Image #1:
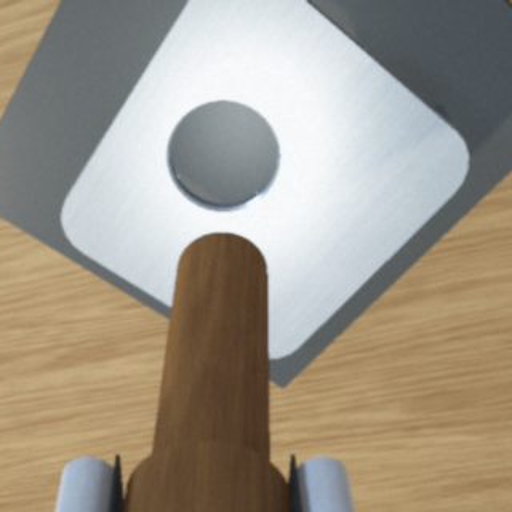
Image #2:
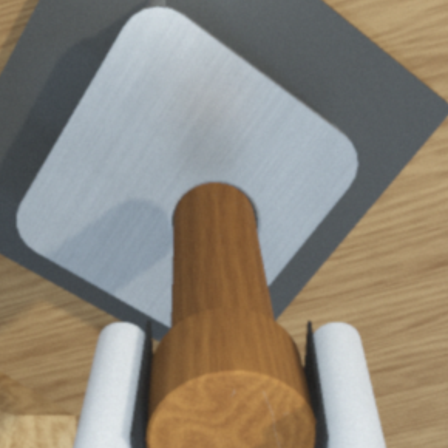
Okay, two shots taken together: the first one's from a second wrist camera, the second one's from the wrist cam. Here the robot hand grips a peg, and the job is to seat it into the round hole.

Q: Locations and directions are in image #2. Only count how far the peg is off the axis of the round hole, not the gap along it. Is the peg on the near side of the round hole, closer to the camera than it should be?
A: Yes
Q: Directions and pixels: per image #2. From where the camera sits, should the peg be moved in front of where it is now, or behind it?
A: behind
